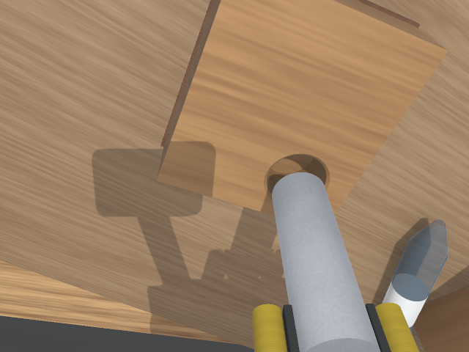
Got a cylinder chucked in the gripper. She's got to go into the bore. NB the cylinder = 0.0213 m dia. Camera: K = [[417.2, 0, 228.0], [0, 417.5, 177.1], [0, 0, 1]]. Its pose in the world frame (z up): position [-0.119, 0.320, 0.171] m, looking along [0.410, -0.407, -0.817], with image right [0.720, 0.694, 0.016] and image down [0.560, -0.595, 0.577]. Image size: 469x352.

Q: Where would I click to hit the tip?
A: (298, 194)
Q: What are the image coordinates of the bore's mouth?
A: (296, 181)
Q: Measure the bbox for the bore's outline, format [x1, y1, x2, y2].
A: [266, 156, 326, 205]
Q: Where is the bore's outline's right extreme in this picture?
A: (326, 174)
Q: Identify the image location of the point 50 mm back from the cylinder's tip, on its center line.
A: (323, 295)
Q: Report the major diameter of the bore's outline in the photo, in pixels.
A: 61 px
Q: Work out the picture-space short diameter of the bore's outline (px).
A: 48 px
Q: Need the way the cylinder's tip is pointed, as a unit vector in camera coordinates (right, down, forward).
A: [-0.01, -0.58, 0.81]
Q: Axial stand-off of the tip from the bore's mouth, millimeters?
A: 7 mm
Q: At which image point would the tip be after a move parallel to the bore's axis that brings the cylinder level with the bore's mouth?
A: (296, 184)
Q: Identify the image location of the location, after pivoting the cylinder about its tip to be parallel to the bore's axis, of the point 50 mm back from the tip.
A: (323, 294)
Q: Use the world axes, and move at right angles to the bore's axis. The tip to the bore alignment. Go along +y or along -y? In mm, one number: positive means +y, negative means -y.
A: +1
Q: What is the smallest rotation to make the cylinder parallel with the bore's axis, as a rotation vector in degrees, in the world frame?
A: [0, 0, 0]
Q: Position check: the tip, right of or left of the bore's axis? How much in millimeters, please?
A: Left, 1 mm
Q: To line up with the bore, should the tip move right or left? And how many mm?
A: Right, 1 mm
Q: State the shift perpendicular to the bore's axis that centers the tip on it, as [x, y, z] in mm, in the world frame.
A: [-0.8, 1.1, 0.0]
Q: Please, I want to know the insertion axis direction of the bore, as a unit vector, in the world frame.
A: [0.00, 0.00, -1.00]
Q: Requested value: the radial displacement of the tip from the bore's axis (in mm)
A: 1 mm
